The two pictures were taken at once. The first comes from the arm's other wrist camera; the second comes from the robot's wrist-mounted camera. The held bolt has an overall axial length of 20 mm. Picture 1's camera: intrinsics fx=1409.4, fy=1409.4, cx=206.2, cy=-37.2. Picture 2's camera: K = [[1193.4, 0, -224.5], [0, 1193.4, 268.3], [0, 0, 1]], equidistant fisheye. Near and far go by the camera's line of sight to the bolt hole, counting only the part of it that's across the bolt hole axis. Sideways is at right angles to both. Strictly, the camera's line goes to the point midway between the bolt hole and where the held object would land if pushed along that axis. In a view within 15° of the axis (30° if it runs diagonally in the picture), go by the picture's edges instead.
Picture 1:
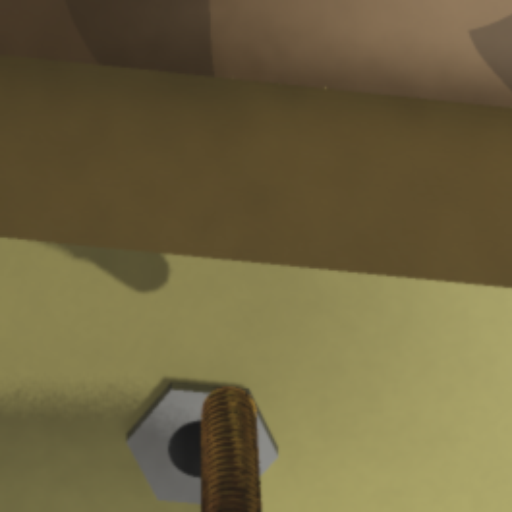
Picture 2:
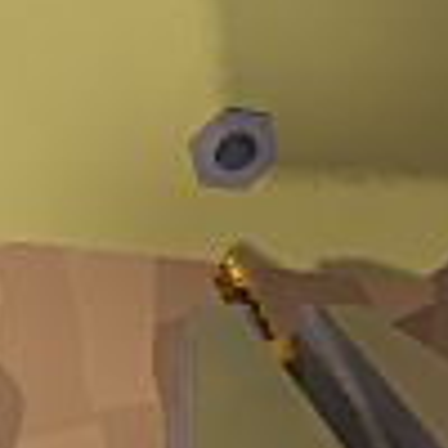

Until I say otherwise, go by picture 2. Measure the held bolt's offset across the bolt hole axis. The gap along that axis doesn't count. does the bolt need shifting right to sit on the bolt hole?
yes
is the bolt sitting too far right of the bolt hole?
no
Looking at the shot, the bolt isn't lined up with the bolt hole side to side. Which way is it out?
Left
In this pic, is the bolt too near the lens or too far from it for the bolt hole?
Too far
